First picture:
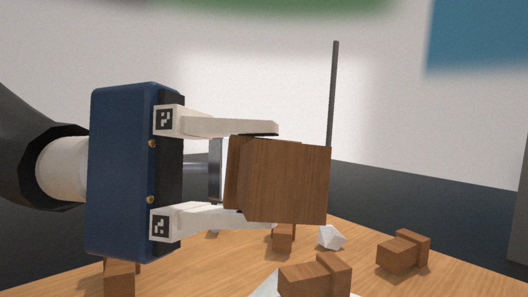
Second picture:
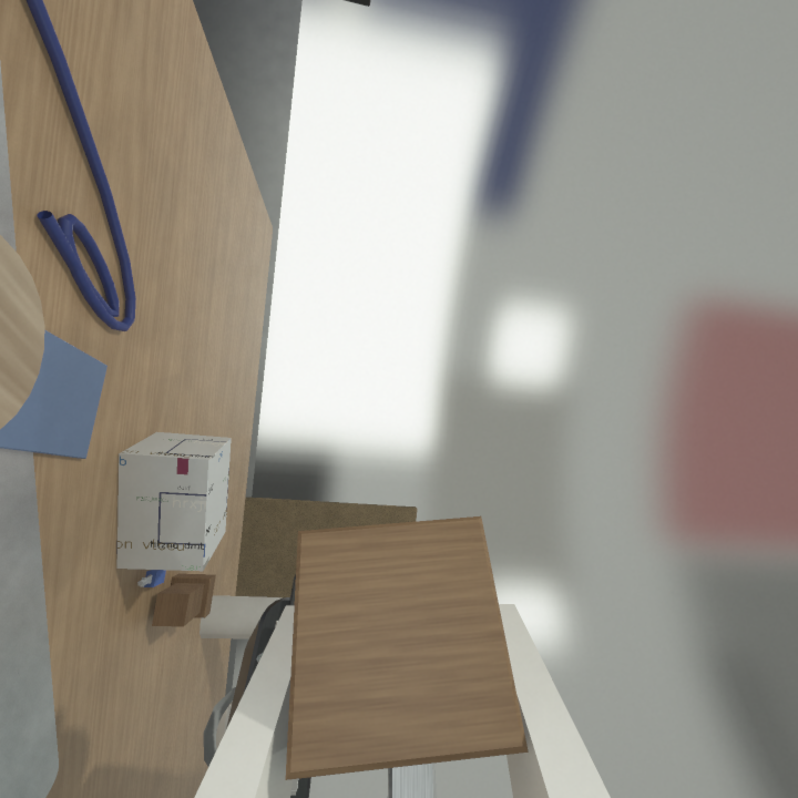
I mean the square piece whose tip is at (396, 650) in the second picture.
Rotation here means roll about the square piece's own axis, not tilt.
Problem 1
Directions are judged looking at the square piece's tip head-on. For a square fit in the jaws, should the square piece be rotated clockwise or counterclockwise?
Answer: Counterclockwise

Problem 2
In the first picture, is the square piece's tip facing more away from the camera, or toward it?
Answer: Toward

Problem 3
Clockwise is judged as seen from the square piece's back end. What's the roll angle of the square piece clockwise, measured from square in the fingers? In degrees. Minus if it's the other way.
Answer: -4
